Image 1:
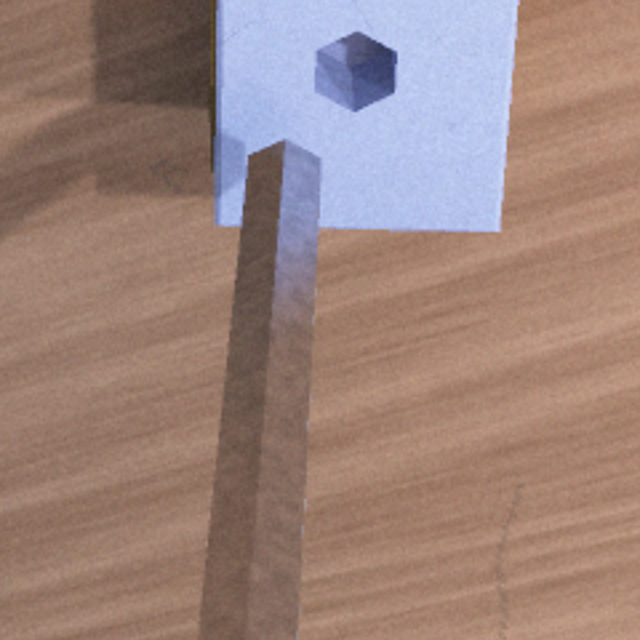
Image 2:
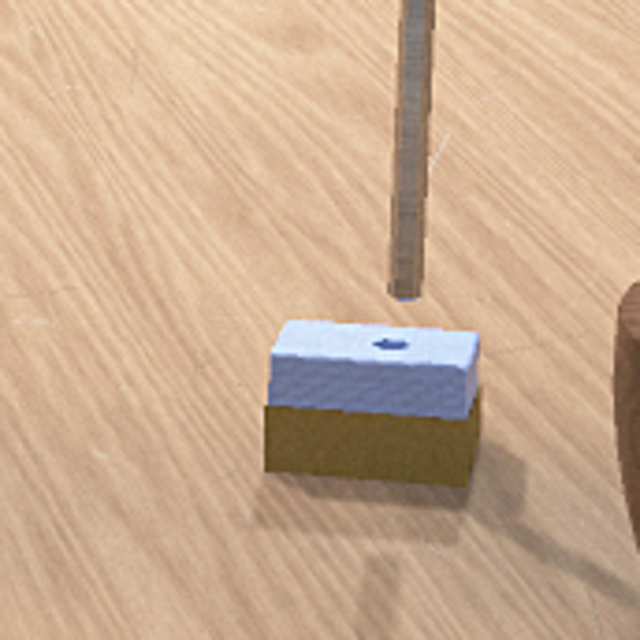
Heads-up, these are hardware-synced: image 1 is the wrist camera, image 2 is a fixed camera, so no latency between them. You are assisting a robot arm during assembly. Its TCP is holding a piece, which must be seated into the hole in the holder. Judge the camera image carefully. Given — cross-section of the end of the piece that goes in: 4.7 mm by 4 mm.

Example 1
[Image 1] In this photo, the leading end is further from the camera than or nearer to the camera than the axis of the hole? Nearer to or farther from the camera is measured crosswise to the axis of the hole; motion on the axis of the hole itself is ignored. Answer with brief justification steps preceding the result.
Image 1: leading end at (284, 171), hole at (355, 72)
Image 2: leading end at (404, 297), hole at (391, 344)
Let g be the gap along the axis, d the offset away from image 1's camera, and s the offset to the right in image 1
s ≈ -4.2 mm
In image 1 it looks 5.3 mm out along the axis: 0.48 g + 0.88 d + 0.03 s = 5.3
In image 2 it looks 6.5 mm out along the axis: 0.96 g - 0.01 d + 0.28 s = 6.5
Solving: g = 8.0 mm, d = 1.8 mm
=> Further

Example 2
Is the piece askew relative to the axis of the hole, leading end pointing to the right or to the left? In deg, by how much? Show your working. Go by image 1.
Leading end at (284, 171)
30 mm back along its center line: (256, 537)
If it were straight, that would be at (283, 526)
The difference has a component of 27.9 px to the left
At about 22.92 px/mm, that's 27.9 / 22.92 = 1.2 mm
Its rear end leans asin(1.2 / 30) = 2° that way, so its leading end points to the right
=> Right, 2°

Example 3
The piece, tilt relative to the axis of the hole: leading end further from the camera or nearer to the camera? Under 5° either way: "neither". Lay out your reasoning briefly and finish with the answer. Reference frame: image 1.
Leading end at (284, 171)
30 mm back along its center line: (256, 537)
If it were straight, that would be at (283, 526)
The difference has a component of 11.6 px further from the camera
At about 17.97 px/mm, that's 11.6 / 17.97 = 0.6 mm
Its rear end leans asin(0.6 / 30) = 1° that way, so its leading end points nearer to the camera
=> neither

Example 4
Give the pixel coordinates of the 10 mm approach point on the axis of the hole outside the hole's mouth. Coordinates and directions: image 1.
(360, 159)

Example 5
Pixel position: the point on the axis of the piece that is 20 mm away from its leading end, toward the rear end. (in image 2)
(411, 154)

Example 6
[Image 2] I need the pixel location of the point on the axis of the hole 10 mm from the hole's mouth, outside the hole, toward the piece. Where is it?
(393, 273)

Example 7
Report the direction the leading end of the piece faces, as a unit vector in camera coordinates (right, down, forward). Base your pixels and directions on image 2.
[0.01, 0.97, 0.24]

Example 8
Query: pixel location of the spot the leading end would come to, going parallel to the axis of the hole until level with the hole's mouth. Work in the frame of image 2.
(403, 353)

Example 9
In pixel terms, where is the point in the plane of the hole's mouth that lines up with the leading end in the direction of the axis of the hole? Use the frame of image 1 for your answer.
(285, 101)

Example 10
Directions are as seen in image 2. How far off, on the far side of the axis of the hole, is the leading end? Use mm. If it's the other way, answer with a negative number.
-4.3

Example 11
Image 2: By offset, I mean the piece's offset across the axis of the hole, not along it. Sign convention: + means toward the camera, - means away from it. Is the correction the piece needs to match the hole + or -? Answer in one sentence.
The correction is -.
